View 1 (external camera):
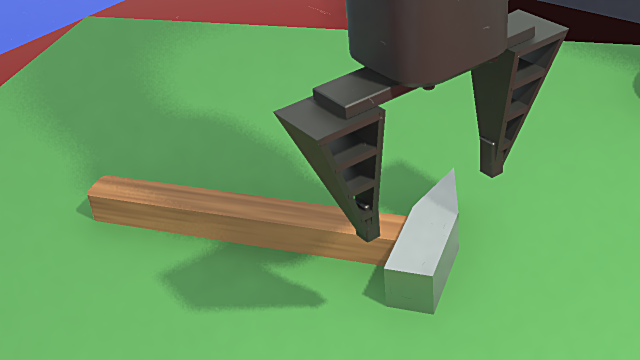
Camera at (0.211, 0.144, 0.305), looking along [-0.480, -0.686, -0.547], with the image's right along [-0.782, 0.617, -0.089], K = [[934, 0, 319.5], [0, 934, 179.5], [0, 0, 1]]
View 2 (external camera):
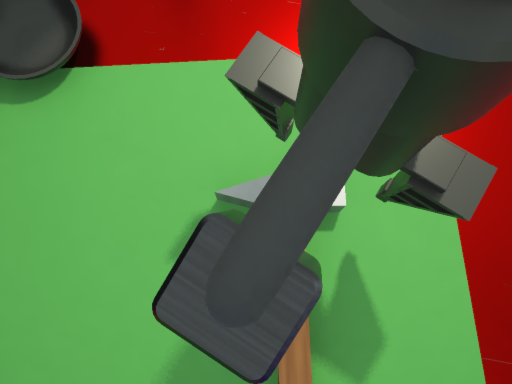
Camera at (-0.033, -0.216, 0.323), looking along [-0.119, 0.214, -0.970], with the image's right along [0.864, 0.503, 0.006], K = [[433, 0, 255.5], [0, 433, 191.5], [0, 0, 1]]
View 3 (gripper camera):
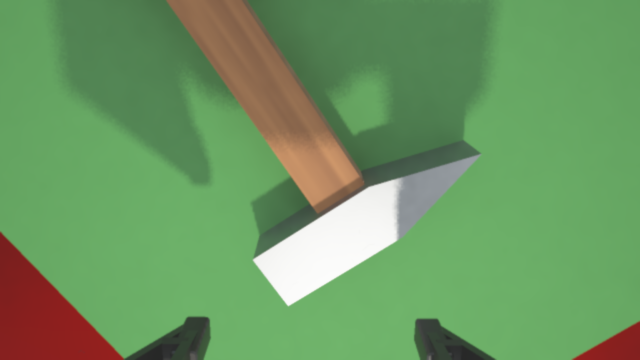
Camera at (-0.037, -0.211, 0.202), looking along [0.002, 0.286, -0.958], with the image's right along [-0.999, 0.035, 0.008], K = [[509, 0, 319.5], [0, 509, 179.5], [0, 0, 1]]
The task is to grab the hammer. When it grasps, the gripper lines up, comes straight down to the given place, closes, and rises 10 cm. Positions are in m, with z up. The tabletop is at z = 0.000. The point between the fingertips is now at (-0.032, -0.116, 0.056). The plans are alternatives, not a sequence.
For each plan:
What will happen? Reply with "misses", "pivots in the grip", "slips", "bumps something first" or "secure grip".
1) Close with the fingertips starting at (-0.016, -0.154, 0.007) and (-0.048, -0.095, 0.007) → secure grip
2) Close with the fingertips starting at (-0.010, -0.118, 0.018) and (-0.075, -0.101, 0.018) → slips
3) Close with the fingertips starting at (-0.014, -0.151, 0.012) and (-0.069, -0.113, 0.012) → secure grip
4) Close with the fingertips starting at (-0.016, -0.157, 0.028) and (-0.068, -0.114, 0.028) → misses
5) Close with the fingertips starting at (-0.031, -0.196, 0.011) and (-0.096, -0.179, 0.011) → bumps something first
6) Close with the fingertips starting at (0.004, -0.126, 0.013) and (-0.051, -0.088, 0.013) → slips
